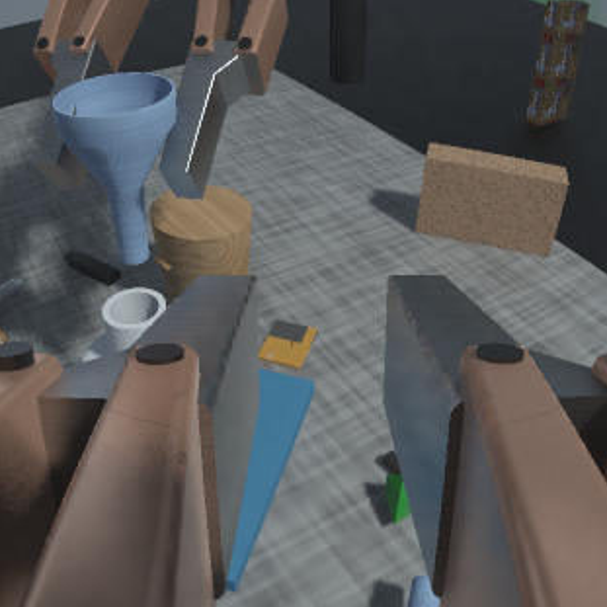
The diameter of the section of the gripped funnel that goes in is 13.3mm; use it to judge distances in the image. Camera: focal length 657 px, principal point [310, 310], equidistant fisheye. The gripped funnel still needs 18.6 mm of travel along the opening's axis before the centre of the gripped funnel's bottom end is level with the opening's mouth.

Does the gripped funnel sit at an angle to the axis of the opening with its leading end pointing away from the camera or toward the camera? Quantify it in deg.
0°

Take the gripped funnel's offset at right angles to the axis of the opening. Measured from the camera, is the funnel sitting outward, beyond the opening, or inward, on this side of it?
Outward

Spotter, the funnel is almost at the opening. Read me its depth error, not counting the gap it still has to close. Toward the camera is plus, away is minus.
-6.4 mm

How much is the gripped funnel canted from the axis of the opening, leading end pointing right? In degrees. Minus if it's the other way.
0

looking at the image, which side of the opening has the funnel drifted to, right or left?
right

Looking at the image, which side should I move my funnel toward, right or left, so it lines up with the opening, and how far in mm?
Left, 3.5 mm

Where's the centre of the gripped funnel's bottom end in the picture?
[134, 256]

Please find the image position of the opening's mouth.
[133, 307]

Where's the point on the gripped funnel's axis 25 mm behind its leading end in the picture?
[126, 197]

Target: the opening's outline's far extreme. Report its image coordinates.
[131, 292]

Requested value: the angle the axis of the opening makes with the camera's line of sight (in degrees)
52

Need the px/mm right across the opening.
2.6

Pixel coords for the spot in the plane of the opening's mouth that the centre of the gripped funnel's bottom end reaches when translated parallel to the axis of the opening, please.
[141, 296]

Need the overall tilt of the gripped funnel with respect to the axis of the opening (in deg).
0
